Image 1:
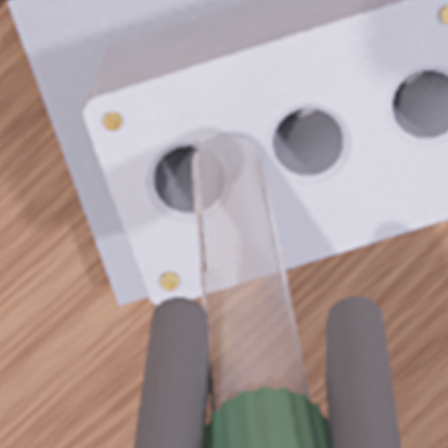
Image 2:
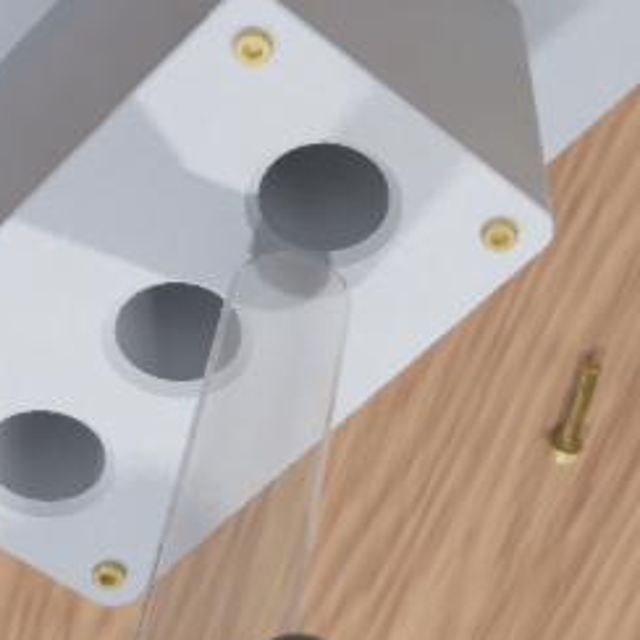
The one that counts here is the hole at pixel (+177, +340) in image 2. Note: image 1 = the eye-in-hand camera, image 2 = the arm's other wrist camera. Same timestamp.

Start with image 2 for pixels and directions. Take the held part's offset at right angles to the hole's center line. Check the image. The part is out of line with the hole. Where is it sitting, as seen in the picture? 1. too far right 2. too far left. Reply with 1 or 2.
1
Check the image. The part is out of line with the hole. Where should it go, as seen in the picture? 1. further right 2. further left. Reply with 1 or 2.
2
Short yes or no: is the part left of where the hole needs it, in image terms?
No
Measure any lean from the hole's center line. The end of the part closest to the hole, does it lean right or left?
It leans right.
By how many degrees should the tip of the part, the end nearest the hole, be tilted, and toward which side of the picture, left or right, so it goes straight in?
6.5° to the left
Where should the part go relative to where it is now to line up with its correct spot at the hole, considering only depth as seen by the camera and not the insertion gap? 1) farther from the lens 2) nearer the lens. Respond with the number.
1
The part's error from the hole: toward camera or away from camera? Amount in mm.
Toward camera, 11 mm.
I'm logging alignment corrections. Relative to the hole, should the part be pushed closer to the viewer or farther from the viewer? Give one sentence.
It should be pushed farther from the viewer.
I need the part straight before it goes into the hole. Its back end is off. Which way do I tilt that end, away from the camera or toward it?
Away from the camera.
